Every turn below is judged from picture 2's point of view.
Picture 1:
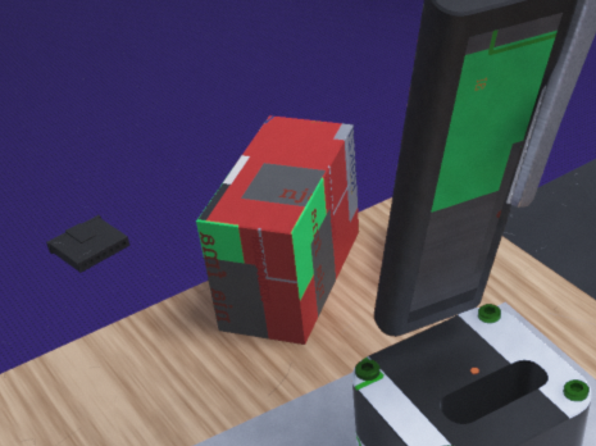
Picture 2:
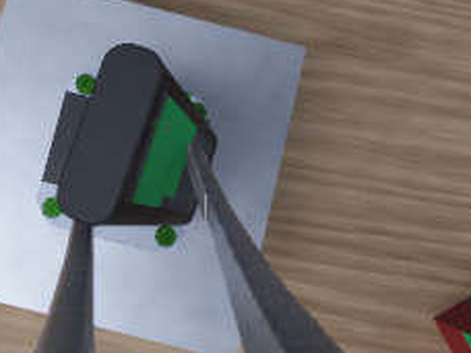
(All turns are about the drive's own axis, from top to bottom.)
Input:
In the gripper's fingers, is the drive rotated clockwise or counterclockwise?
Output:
Clockwise
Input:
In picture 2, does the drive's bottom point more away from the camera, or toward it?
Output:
Away
